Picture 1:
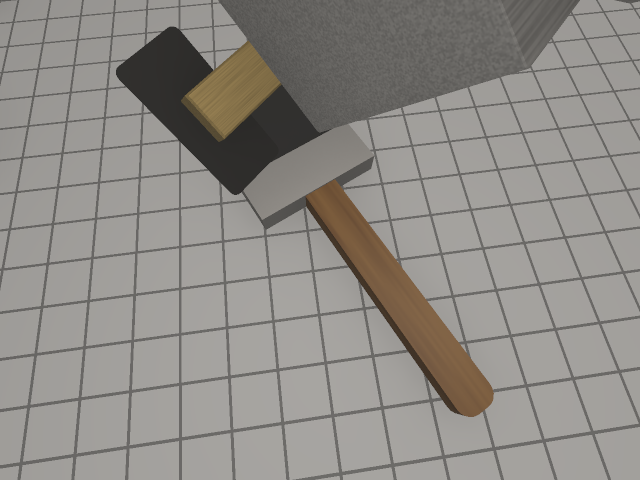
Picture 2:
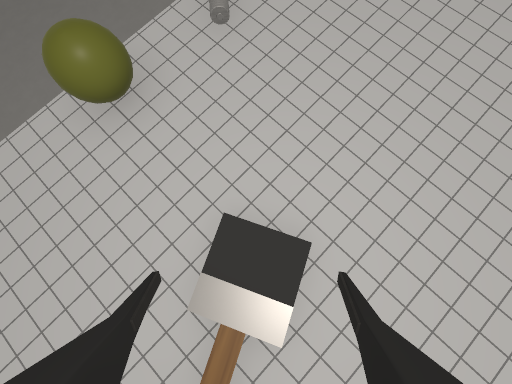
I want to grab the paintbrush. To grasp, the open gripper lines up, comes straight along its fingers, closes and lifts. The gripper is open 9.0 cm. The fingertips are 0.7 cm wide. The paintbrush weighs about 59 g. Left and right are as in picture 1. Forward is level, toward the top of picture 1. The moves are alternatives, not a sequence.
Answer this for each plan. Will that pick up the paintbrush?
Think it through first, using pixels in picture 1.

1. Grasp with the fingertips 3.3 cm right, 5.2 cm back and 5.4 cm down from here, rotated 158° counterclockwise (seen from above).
Open fingertips: [263, 267] and [415, 185]
Their height above the table: 0.7 cm
Way in: clear.
The fingers overlap it by 1.0 cm from their tips.
Width at the pads: 1.8 cm
Once gripped, the pads press on it head-on.
Weight: about 59 g
Center of mass: [318, 190]
The pads can hold that.
Answer: Yes

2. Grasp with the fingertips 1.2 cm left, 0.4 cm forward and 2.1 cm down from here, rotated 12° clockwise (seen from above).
Open fingertips: [167, 140] and [321, 43]
Their height above the table: 4.0 cm
Way in: clear.
Between the pads: nothing. They close 3.3 cm short of it.
Answer: No

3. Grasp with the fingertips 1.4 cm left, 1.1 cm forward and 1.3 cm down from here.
Open fingertips: [169, 126] and [302, 8]
Their height above the table: 4.8 cm
Way in: clear.
Between the pads: nothing. They close 5.1 cm to the side of it.
Answer: No
